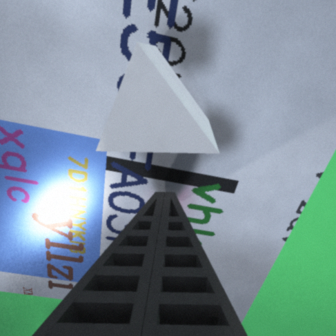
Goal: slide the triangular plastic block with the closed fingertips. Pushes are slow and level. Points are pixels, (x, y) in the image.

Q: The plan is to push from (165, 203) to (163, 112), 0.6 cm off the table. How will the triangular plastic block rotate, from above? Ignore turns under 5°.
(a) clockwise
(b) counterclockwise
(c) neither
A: c
